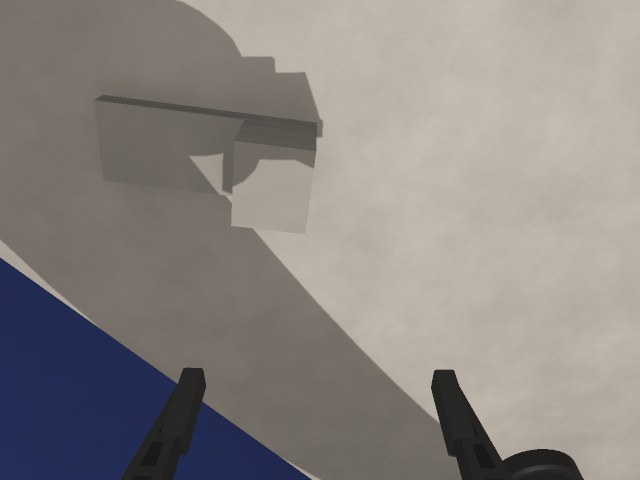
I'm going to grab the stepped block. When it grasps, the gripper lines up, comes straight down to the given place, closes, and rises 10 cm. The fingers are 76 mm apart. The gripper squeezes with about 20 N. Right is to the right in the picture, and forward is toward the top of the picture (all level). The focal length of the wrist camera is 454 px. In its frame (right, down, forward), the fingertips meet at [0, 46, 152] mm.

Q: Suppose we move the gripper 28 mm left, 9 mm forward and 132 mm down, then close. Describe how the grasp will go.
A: It's held firmly, and lifts cleanly.

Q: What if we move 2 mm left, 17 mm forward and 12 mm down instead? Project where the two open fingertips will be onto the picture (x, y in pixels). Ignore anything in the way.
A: [200, 314] and [425, 316]
